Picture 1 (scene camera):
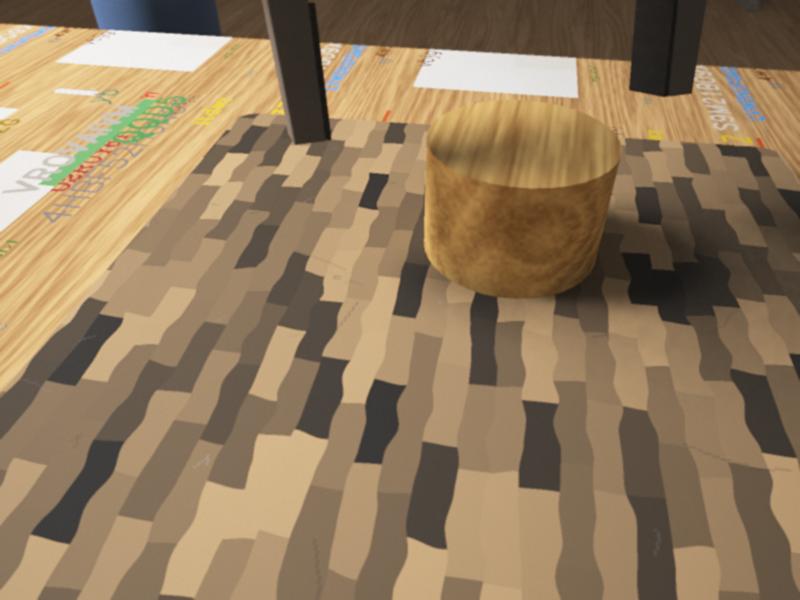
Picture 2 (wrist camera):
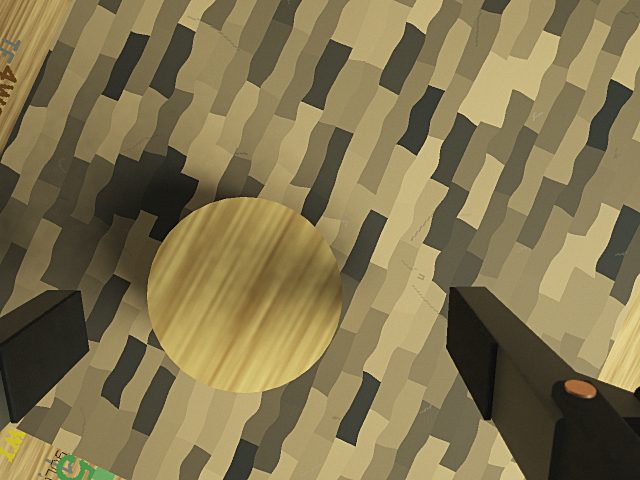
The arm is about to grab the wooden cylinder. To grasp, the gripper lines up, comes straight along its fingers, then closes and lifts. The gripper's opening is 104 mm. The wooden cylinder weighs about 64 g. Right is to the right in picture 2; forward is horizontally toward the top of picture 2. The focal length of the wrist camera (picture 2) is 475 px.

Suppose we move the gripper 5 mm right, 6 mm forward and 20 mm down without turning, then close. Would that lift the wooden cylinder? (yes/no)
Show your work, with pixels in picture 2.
Open fingertips: (130, 292) and (446, 289)
Their height above the table: 26 mm
Way in: clear.
The fingers overlap it by 16 mm from their tips.
Width at the pads: 58 mm
Once gripped, the pads press on it head-on.
Weight: about 64 g
Center of mass: (254, 288)
The pads can hold that.
Answer: yes
